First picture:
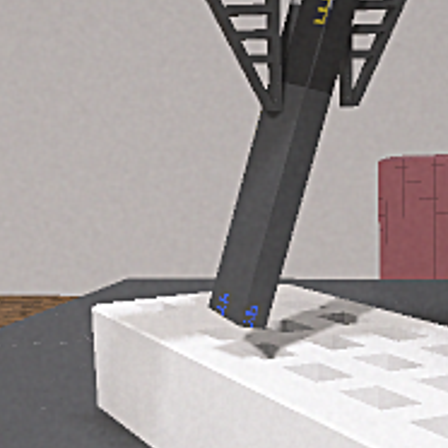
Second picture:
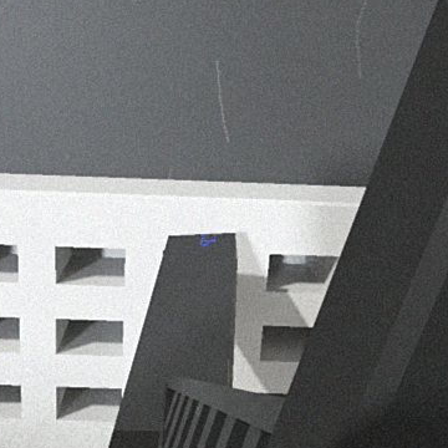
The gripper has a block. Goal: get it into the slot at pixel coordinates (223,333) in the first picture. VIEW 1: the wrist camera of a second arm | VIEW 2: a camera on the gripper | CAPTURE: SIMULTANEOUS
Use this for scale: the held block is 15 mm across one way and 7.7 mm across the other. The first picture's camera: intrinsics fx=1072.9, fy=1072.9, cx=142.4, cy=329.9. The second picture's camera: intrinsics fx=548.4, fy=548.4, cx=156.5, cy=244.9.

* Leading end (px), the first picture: (236, 318)
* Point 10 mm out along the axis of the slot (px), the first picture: (222, 297)
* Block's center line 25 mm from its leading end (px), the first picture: (263, 220)
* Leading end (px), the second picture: (203, 248)
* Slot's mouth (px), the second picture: (302, 274)
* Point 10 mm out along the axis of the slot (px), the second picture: (313, 286)
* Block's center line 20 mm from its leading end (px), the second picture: (195, 298)
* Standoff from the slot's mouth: 9 mm
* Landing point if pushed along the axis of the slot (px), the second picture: (199, 239)
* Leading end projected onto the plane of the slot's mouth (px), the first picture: (237, 354)
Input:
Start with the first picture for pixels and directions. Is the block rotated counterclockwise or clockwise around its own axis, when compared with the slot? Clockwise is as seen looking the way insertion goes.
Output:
Counterclockwise
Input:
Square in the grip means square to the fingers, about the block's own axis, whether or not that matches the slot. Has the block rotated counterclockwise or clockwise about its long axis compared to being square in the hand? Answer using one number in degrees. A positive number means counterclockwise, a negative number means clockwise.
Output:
22
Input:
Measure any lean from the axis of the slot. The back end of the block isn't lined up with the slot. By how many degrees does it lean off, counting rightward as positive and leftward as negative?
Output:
+17°
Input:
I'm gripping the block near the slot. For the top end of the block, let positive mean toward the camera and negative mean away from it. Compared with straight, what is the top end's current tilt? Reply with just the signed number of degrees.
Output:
2
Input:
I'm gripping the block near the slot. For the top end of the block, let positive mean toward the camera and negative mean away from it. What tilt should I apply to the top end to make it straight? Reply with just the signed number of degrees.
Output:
-2
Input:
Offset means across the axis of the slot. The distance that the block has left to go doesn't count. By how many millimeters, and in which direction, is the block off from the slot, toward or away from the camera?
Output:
27 mm toward the camera
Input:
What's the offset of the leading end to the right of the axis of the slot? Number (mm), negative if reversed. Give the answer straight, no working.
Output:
3
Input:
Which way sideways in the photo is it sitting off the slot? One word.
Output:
right
